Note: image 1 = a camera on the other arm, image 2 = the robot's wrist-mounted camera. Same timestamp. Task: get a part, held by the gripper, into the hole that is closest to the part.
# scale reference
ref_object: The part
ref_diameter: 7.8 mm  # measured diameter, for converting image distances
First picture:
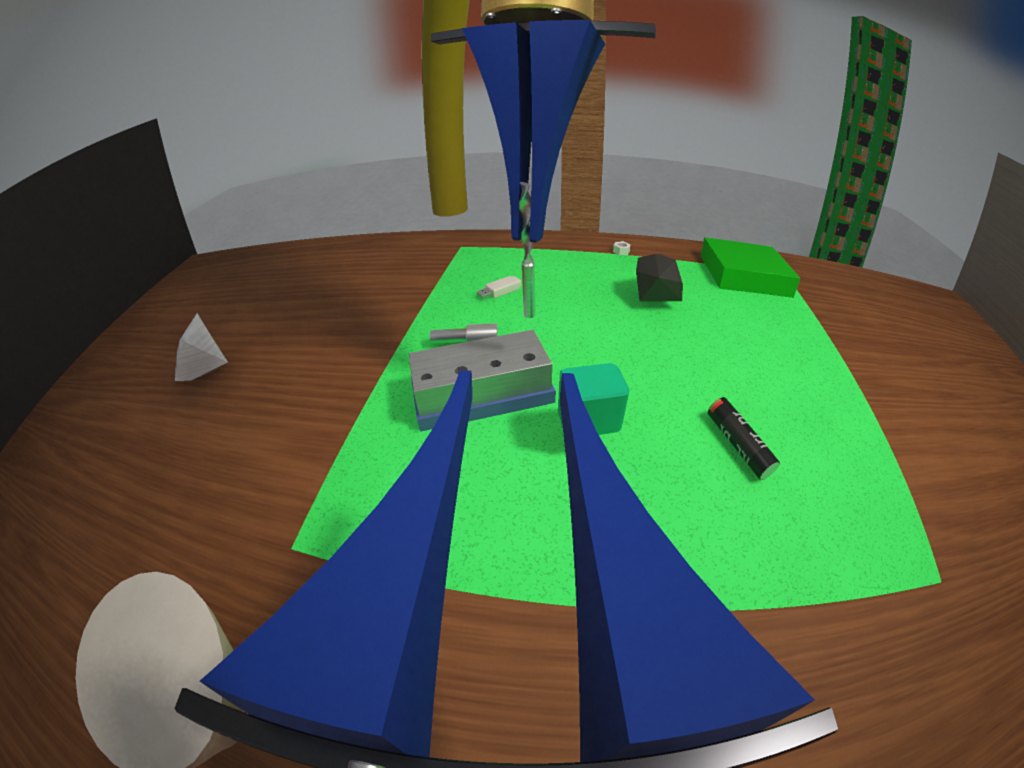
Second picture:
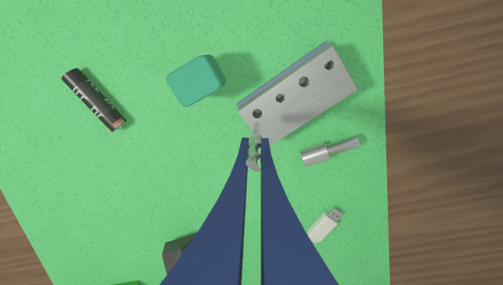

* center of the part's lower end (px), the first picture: (529, 315)
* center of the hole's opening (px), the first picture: (529, 357)
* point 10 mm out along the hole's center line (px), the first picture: (529, 345)
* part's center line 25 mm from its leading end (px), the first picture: (528, 283)
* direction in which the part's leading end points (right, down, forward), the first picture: [0.05, 0.69, 0.72]
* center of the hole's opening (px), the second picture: (257, 113)
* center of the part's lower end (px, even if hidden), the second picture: (257, 127)
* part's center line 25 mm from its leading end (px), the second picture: (256, 134)
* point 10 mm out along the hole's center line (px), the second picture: (257, 116)
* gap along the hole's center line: 32 mm
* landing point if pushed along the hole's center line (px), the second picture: (257, 116)
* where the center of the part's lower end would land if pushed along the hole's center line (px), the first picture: (530, 354)

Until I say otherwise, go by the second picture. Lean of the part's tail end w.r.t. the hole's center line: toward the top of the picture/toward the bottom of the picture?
up

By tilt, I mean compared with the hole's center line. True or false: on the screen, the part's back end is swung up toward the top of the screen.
True

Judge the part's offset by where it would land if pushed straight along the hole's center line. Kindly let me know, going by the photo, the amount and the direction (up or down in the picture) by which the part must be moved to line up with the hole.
Up, 3 mm

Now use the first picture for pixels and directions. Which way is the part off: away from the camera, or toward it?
away
